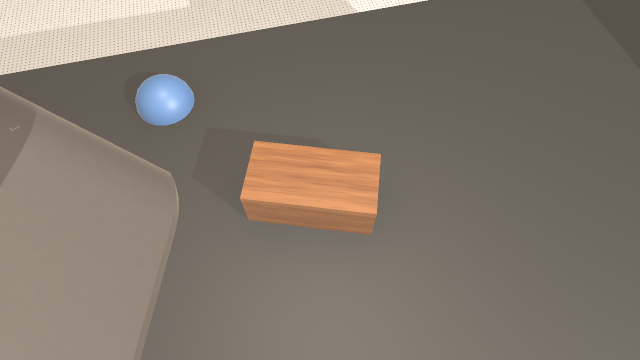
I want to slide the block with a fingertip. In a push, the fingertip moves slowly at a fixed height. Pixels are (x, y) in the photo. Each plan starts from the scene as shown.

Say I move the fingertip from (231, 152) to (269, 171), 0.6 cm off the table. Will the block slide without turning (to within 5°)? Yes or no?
Yes

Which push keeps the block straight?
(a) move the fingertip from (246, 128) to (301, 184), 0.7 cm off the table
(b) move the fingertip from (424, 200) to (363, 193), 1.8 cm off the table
(b)

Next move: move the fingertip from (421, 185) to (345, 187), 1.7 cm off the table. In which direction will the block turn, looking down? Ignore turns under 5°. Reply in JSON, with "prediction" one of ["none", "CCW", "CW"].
{"prediction": "none"}

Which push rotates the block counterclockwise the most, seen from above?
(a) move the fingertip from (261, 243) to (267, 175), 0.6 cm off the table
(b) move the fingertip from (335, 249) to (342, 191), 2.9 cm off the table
(b)
